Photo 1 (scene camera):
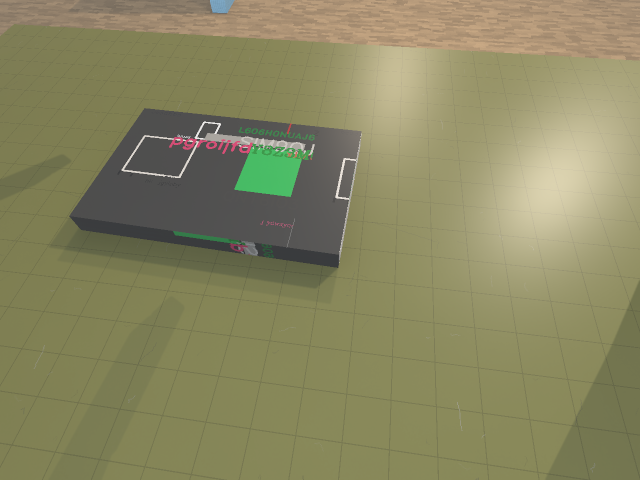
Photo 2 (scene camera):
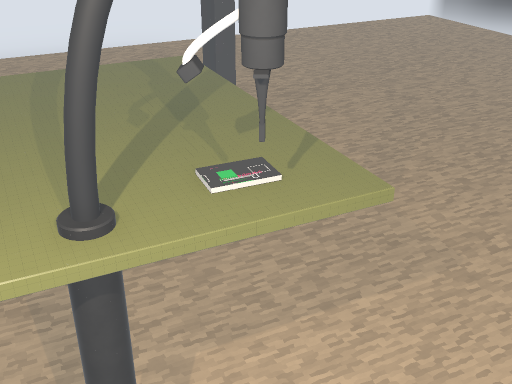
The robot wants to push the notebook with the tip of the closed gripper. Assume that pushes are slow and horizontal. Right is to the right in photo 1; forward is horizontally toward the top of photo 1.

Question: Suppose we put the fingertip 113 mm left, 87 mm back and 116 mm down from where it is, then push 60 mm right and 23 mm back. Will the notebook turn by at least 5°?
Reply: No
